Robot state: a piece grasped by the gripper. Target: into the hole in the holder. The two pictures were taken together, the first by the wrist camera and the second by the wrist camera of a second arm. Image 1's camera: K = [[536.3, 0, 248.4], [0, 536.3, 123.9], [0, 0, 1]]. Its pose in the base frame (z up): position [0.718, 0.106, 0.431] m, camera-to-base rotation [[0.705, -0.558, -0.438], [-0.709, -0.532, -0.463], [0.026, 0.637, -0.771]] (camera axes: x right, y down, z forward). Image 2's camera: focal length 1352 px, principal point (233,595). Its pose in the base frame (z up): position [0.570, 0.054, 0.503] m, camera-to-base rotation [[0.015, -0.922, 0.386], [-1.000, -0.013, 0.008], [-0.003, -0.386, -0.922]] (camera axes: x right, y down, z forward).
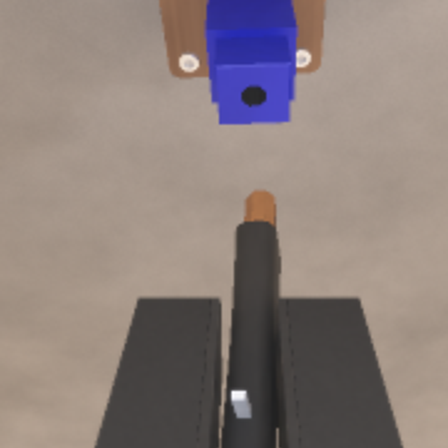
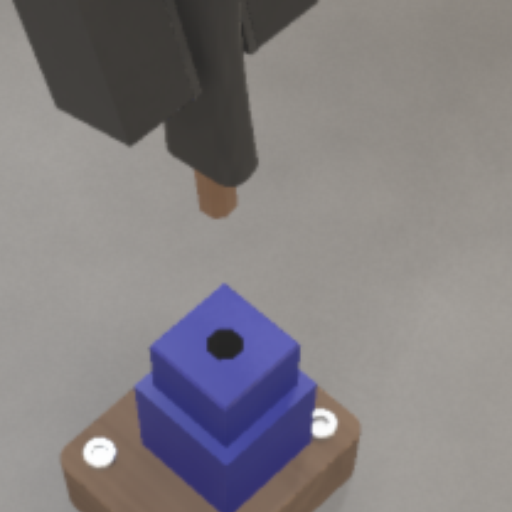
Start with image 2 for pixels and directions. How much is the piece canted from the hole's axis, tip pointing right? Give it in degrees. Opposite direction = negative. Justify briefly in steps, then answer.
Tip at (218,205)
30 mm back along its center line: (194,18)
If it were straight, that would be at (214,8)
The difference has a component of 20.3 px left
At about 10.08 px/mm, that's 20.3 / 10.08 = 2.0 mm
Its back end leans asin(2.0 / 30) = 4° that way, so its tip points right
So: +4

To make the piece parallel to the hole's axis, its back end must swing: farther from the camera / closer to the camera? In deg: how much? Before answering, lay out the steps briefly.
Tip at (218,205)
30 mm back along its center line: (194,18)
If it were straight, that would be at (214,8)
The difference has a component of 8.7 px closer to the camera
At about 7.62 px/mm, that's 8.7 / 7.62 = 1.1 mm
Its back end leans asin(1.1 / 30) = 2° that way, so its tip points farther from the camera
So: 2 deg farther
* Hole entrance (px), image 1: (253,96)
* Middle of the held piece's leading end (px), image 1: (261,198)
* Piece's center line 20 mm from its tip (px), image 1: (256,309)
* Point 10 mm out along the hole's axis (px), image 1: (255,128)
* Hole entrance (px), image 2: (225,344)
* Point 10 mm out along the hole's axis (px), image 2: (224,302)
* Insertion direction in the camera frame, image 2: [0.00, 0.39, 0.92]
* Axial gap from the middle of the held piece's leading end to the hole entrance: 28.7 mm
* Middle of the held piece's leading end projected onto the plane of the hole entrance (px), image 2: (221,339)
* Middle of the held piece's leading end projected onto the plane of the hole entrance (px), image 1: (254,92)
